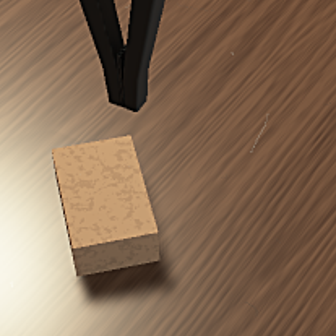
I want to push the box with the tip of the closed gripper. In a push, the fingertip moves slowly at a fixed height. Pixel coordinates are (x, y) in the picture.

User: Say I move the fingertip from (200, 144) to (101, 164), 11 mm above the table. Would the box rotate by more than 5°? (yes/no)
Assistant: yes
